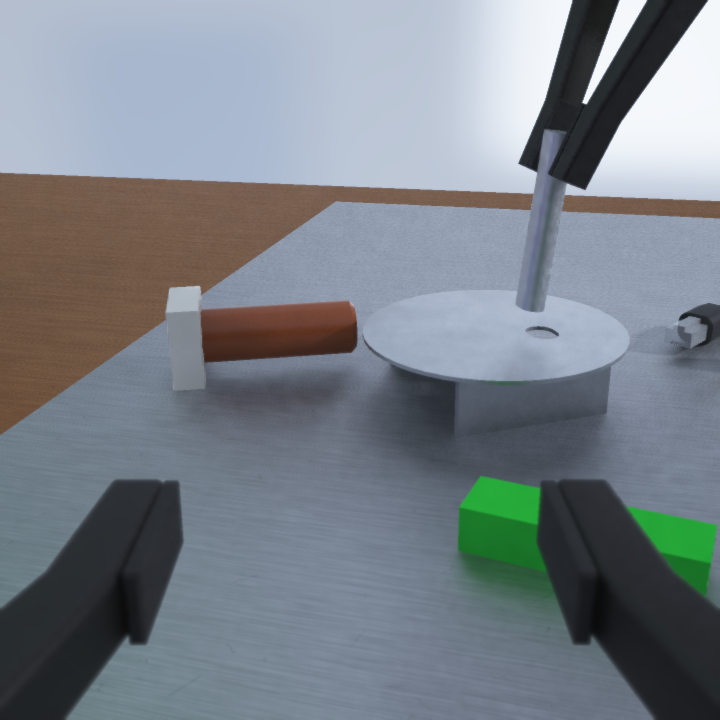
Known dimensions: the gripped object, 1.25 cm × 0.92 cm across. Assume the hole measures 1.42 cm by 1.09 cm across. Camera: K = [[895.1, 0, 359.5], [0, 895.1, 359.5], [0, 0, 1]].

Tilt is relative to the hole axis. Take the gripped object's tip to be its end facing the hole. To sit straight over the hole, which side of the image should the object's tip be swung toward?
Right
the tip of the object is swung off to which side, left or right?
left
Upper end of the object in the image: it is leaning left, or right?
right
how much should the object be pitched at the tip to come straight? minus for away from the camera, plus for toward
-3°
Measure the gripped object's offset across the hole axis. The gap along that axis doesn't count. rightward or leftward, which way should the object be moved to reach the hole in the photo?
rightward
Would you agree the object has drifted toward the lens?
Yes
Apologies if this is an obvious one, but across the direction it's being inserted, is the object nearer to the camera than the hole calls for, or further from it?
nearer
